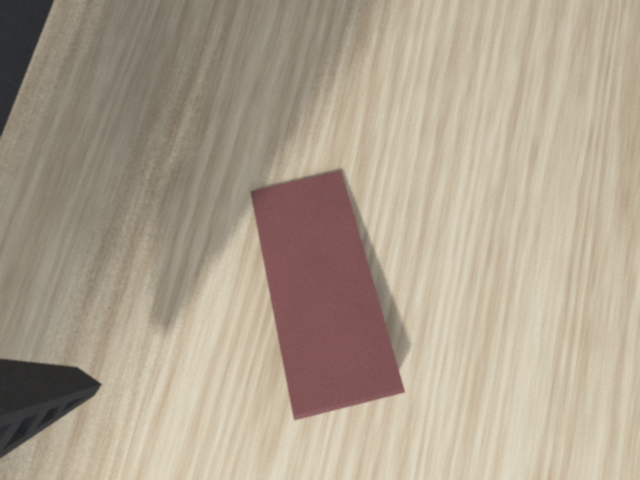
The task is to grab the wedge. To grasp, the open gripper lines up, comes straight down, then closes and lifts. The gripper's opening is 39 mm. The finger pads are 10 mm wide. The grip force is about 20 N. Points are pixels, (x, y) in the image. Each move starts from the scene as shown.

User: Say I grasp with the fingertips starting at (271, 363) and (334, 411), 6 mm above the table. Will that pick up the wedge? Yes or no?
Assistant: No

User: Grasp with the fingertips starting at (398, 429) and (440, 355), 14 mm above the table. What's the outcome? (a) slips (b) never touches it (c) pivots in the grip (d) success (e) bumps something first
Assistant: b
